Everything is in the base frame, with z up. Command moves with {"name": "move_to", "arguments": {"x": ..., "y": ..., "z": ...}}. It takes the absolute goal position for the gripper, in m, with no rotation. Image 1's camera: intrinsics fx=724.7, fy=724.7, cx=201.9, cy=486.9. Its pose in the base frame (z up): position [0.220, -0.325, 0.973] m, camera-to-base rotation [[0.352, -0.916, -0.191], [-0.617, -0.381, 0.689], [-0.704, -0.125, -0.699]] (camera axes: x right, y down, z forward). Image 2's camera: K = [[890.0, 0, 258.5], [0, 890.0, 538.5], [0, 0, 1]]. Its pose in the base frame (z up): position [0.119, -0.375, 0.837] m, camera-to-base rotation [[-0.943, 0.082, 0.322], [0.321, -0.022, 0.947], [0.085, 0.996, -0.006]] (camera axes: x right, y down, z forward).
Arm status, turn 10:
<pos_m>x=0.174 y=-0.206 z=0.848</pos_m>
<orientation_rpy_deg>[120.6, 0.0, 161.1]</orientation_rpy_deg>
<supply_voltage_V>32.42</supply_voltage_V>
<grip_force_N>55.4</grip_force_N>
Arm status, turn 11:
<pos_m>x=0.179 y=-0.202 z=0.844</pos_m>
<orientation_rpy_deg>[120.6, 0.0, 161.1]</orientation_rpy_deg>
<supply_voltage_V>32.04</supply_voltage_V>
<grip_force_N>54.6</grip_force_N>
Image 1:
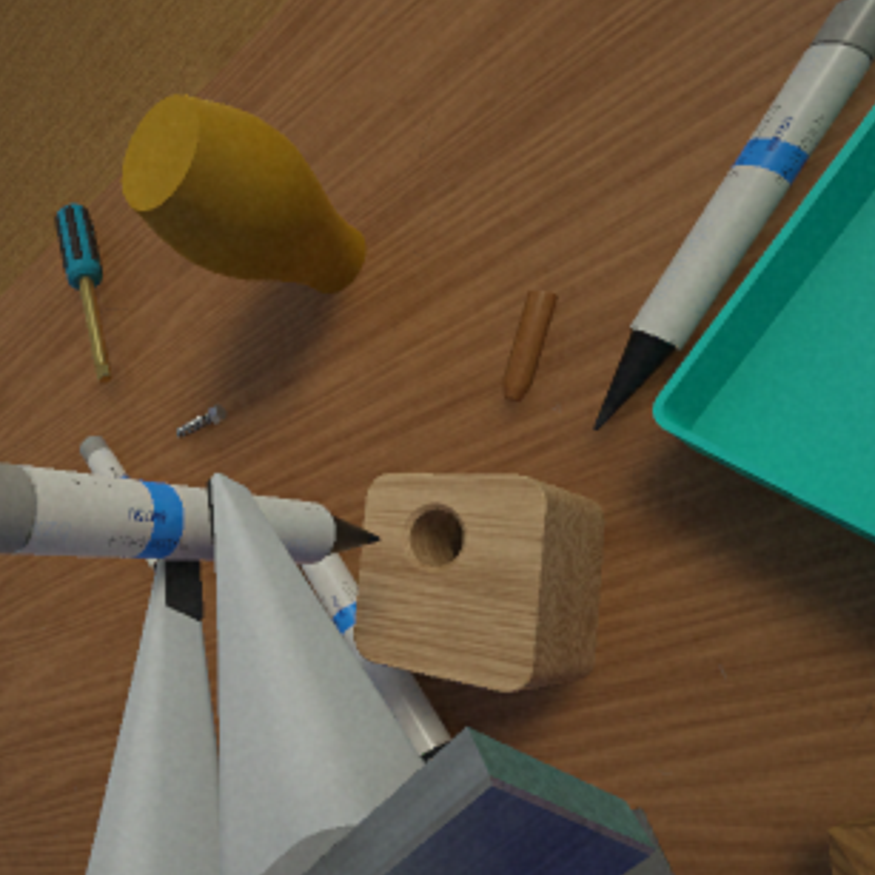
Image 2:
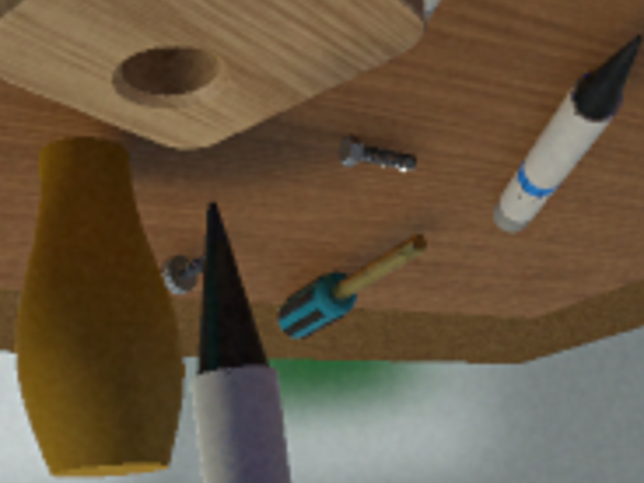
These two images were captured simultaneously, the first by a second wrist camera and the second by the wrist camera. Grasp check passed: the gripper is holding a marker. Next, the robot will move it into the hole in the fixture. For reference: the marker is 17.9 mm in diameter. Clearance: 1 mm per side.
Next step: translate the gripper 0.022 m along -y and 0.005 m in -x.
{"name": "move_to", "arguments": {"x": 0.174, "y": -0.224, "z": 0.844}}
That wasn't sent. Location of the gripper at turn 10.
x=0.174 y=-0.206 z=0.848
